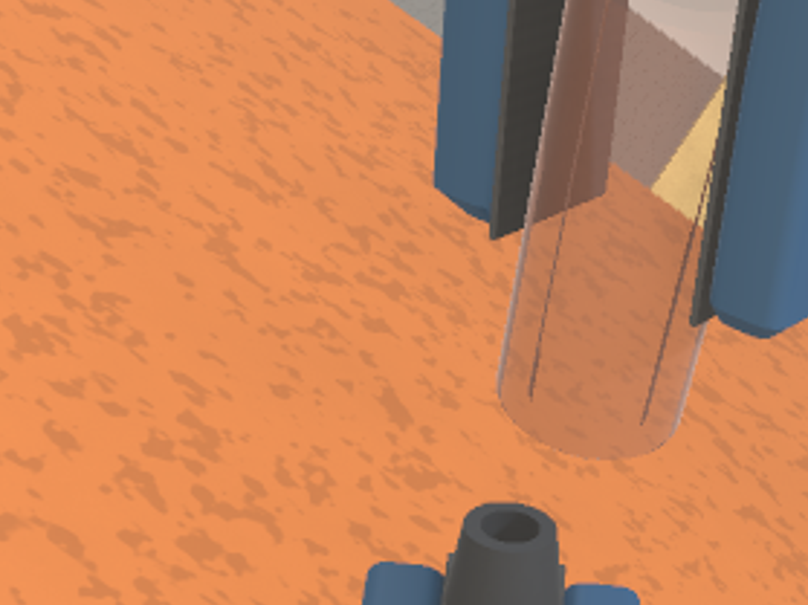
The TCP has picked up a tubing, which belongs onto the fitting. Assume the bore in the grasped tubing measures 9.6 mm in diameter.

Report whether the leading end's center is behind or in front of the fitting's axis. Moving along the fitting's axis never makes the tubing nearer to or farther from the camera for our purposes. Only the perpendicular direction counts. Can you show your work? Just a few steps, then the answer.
Leading end at (588, 399), fitting at (510, 526)
Gap along the axis ≈ 5.5 mm
Pushed straight on, it lands at (581, 458)
Its miss has a component of 75.7 px away from the viewer
Scale that way ≈ 6.56 px/mm
Offset = 75.7 / 6.56 = 11.5 mm
=> Behind

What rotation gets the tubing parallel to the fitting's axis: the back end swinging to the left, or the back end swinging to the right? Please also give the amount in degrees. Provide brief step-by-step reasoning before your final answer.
Leading end at (588, 399)
30 mm back along its center line: (667, 58)
If it were straight, that would be at (635, 17)
The difference has a component of 34.6 px to the right
At about 14.54 px/mm, that's 34.6 / 14.54 = 2.4 mm
Its back end leans asin(2.4 / 30) = 5° that way, so its leading end points to the left
=> Left, 5°

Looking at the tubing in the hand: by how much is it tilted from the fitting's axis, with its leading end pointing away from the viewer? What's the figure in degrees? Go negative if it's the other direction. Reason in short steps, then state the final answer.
If it were straight, the tubing would be seen about 62° from end-on
It's seen about 51° from end-on
Its back end leans 62 - 51 = 11° toward the viewer, so its leading end points away from the viewer
=> 11
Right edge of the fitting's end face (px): (557, 532)
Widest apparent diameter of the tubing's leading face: 188 px
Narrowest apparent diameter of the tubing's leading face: 118 px
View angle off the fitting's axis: 58°
